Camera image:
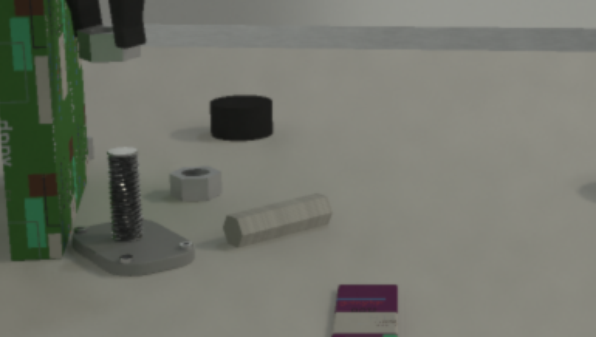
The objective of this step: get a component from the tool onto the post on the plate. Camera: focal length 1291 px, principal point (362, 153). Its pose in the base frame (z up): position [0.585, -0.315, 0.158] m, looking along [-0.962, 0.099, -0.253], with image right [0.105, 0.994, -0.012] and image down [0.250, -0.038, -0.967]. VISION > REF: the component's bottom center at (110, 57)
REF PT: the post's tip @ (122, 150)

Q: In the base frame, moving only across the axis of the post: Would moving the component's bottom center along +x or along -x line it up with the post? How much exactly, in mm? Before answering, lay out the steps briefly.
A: Move right ≈ 2.3 mm, along [-0.09, 1.00, 0.00]
Move farther from the camera ≈ 1.2 mm, along [-1.00, -0.09, 0.00]
x: 2.3 × -0.09 + 1.2 × -1.0 = -1.4 mm
Final answer: -x, 1.4 mm
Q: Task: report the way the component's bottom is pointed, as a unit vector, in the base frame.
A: [0.00, 0.01, -1.00]
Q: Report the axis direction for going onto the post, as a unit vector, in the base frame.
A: [0.00, 0.00, -1.00]
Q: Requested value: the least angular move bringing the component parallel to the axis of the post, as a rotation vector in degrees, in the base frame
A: [-1, 0, 0]
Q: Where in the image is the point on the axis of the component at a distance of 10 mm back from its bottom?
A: (108, 30)
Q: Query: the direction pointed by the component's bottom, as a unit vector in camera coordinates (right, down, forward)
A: [0.02, 0.97, 0.26]
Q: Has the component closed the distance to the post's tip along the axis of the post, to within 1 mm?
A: No
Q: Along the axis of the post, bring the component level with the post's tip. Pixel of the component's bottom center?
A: (116, 152)
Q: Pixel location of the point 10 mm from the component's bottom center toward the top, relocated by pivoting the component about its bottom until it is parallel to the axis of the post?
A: (108, 30)
